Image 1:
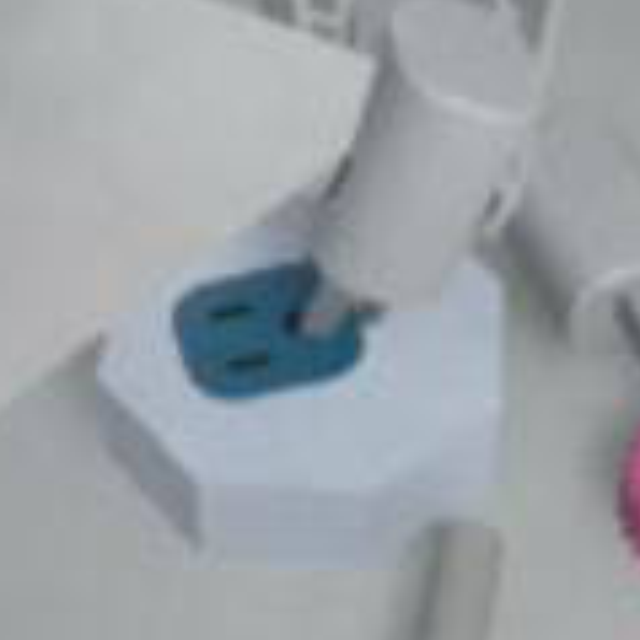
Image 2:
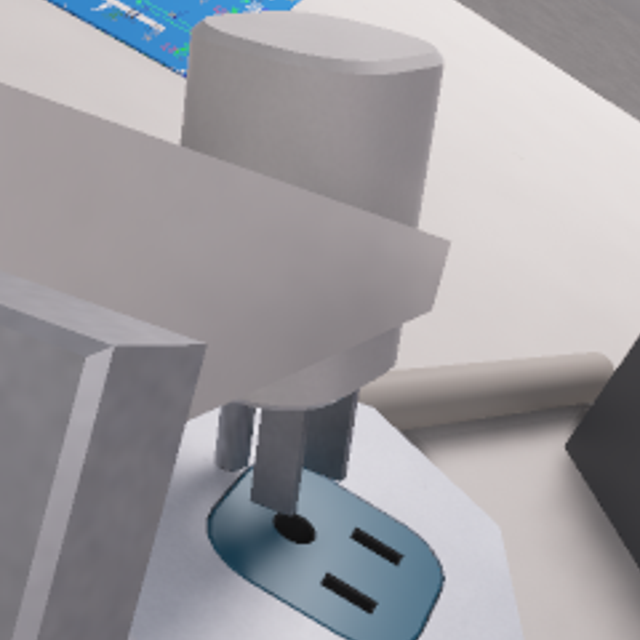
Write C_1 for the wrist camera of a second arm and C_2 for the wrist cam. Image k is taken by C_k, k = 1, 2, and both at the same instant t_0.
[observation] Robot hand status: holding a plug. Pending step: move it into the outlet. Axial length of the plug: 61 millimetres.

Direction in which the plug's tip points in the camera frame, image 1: [-0.38, 0.75, 0.55]
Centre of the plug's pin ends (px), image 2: (267, 478)
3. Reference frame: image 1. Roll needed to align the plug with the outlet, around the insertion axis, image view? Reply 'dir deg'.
ccw 13
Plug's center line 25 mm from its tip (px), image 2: (289, 310)
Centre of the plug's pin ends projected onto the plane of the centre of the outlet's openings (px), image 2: (258, 493)
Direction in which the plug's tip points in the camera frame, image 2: [-0.19, 0.92, 0.34]
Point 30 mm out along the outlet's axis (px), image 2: (434, 383)
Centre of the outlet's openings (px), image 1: (267, 329)
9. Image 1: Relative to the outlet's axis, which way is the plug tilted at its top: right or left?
Right
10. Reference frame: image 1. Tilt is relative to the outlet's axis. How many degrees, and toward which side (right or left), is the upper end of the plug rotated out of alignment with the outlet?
20° to the right
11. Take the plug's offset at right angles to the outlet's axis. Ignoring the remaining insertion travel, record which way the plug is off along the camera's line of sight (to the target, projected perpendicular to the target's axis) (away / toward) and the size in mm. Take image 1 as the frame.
Away, 1.2 mm
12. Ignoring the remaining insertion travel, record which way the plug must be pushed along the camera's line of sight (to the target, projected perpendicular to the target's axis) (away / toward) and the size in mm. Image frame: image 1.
Toward, 1.2 mm
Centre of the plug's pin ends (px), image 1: (338, 313)
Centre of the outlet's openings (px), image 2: (331, 549)
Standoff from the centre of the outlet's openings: 0.28 cm
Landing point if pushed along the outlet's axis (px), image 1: (338, 323)
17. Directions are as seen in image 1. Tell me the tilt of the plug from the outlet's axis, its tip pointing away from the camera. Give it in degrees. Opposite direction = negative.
-4
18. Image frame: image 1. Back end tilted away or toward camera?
away
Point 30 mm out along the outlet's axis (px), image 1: (264, 211)
